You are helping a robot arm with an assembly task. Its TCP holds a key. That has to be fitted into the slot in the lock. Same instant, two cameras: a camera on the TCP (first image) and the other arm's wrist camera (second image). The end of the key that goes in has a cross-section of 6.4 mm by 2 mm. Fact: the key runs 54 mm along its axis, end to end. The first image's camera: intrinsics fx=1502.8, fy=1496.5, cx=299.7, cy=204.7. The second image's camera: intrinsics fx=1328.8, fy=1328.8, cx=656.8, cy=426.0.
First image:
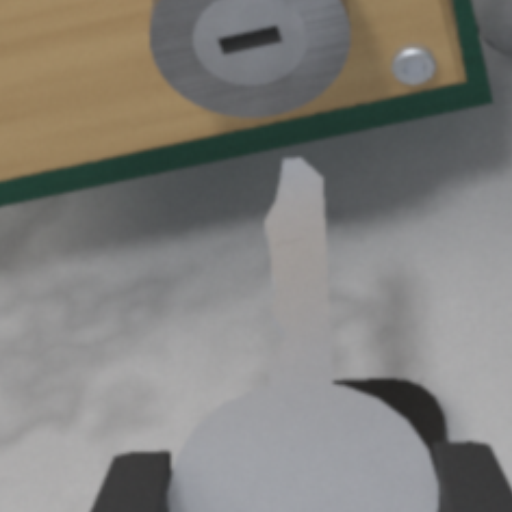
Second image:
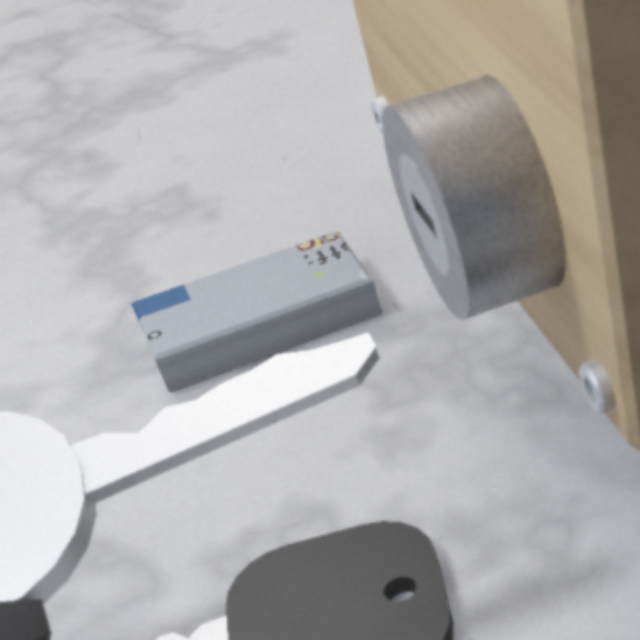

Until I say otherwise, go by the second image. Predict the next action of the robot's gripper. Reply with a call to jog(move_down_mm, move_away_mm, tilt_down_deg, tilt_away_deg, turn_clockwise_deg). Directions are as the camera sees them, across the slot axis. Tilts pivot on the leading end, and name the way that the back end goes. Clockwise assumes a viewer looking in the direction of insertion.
jog(-10.4, -4.9, -4, -4, -13)
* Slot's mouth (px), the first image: [250, 39]
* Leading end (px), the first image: [292, 164]
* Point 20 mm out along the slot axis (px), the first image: [250, 160]
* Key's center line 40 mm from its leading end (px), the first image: [302, 482]
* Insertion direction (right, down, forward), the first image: [-0.02, -0.68, 0.74]
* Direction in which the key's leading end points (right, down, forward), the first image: [-0.03, -0.75, 0.67]
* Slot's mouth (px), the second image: [424, 215]
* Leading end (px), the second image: [374, 345]
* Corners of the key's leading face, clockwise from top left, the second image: [368, 333], [375, 346], [379, 358], [373, 345]
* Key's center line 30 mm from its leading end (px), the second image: [84, 472]
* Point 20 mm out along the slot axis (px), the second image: [224, 282]
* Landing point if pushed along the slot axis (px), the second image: [452, 317]
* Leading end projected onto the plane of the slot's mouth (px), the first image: [291, 115]
